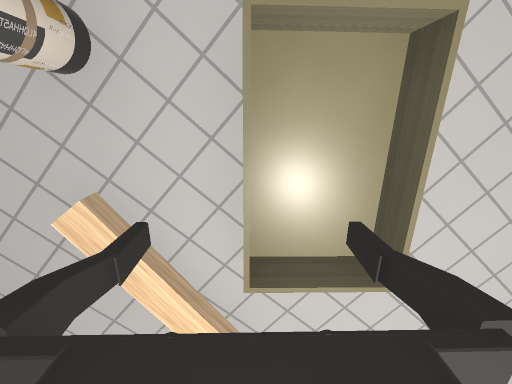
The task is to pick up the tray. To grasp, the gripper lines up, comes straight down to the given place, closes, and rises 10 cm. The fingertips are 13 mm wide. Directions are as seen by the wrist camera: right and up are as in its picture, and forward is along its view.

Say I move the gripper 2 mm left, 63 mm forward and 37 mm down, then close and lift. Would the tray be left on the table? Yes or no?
Yes
